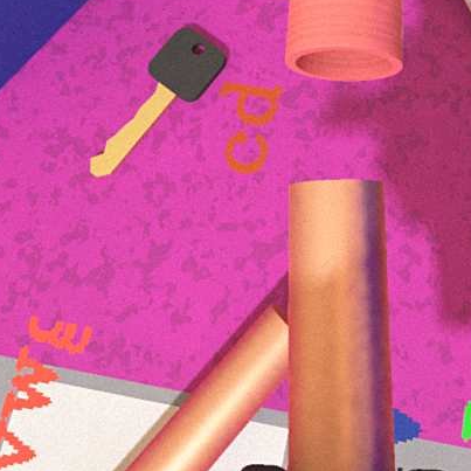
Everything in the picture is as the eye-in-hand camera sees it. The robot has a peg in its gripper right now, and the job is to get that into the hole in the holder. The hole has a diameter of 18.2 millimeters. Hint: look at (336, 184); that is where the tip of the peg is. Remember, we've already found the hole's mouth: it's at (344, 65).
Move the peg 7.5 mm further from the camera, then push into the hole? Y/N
No. Swing the peg's tail end 3° to the left, pivoting on its tip. Then make that move, and push it straight in.

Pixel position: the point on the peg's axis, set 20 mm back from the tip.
(338, 315)

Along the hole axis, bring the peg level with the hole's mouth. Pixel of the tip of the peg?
(341, 53)

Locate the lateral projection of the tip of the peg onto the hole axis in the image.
(339, 189)
